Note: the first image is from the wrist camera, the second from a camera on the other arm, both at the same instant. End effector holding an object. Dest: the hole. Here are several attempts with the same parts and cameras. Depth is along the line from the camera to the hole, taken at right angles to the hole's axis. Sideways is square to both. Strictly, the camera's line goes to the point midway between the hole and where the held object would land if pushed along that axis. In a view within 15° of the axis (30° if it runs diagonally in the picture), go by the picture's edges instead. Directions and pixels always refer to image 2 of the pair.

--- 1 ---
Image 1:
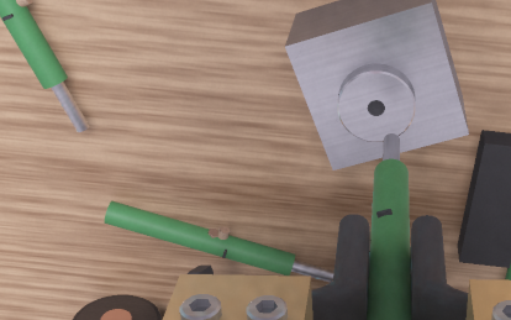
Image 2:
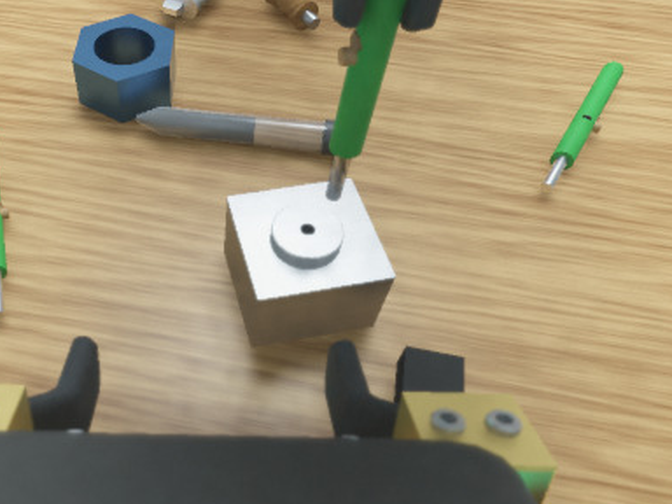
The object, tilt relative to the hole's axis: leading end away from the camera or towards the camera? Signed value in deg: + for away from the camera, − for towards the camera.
0.0
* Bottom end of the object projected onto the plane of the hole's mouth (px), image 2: (322,234)
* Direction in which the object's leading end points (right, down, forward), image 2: [0.01, 0.54, 0.84]

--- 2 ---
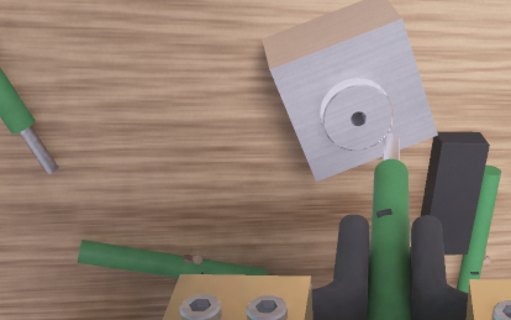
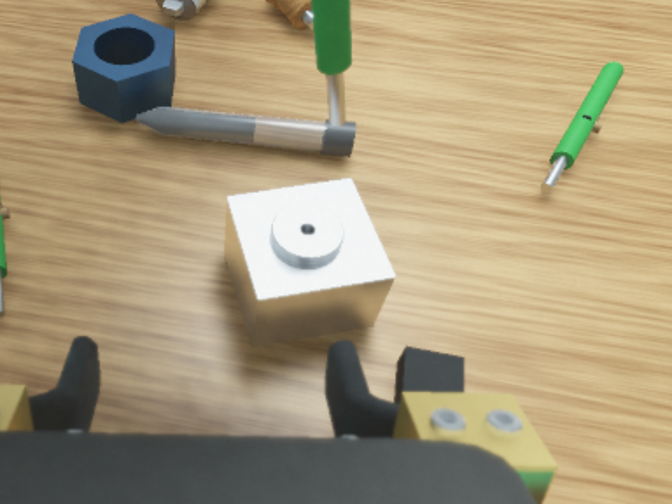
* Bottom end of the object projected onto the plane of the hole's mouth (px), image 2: (316,208)
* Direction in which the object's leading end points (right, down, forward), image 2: [0.24, 0.52, 0.82]

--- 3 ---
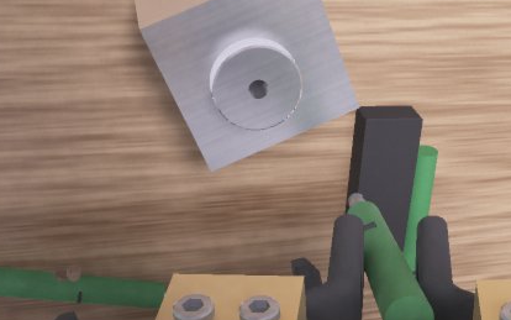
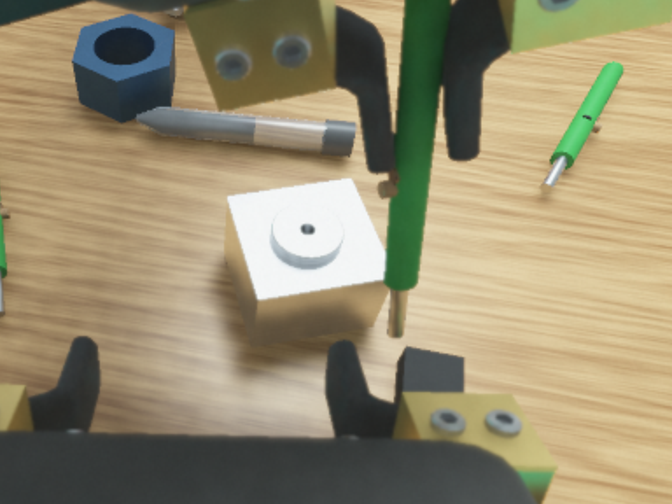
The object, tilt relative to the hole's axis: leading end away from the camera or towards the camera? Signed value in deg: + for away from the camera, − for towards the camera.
-14.2
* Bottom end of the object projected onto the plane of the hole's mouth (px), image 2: (394,335)
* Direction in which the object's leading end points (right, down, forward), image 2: [0.13, 0.77, 0.63]

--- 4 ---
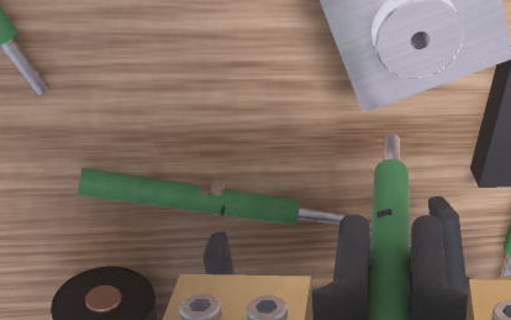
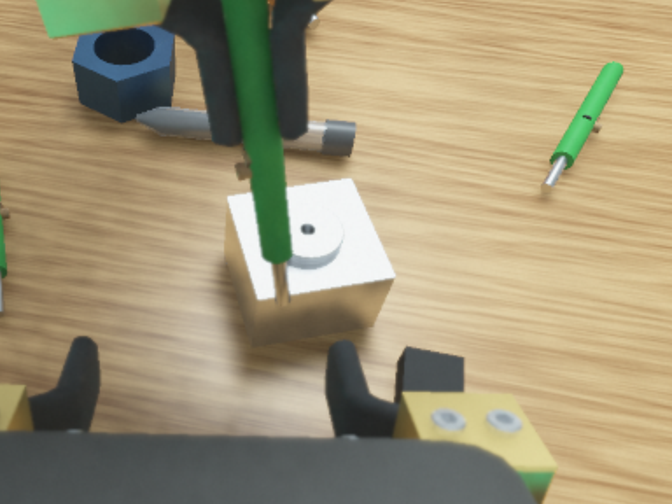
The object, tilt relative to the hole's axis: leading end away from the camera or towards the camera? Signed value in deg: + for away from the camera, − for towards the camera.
-7.3
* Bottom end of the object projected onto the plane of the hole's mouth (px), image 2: (282,304)
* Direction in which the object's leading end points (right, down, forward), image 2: [0.20, 0.67, 0.72]
